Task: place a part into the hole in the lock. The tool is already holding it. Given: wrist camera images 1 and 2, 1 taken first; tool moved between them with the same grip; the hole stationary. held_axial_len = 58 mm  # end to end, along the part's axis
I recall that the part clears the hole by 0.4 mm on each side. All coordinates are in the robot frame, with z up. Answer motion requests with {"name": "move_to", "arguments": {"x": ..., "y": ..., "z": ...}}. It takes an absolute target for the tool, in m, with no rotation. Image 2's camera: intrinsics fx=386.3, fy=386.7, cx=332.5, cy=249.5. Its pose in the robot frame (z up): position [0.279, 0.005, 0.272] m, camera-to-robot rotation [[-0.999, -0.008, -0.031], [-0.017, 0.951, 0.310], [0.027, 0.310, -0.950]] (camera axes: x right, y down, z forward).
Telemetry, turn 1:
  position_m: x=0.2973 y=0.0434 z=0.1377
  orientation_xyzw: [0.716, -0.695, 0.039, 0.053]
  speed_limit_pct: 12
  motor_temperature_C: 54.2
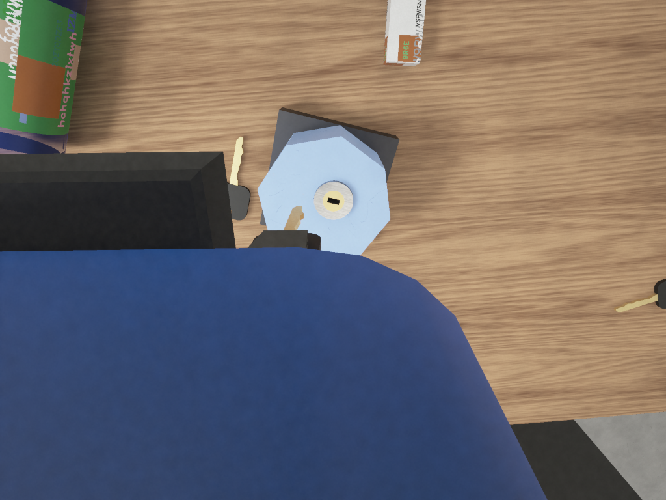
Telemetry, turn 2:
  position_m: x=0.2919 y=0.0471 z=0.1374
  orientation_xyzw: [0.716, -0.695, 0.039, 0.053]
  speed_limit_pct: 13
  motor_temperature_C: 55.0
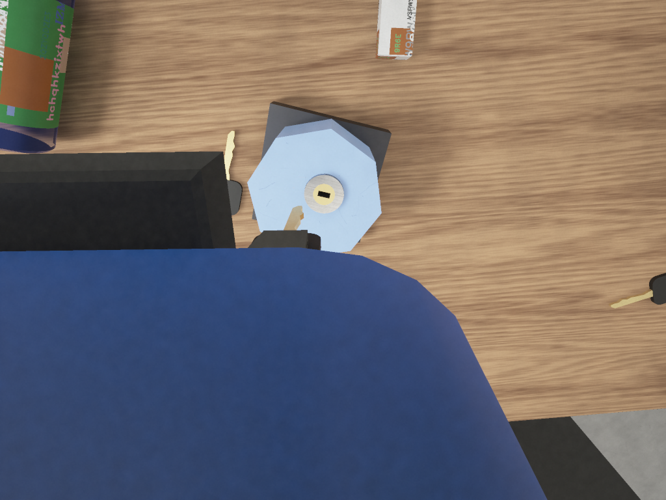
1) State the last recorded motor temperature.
55.0 C

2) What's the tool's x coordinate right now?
0.2919

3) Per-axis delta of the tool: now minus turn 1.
x=-0.0054 y=0.0037 z=-0.0003
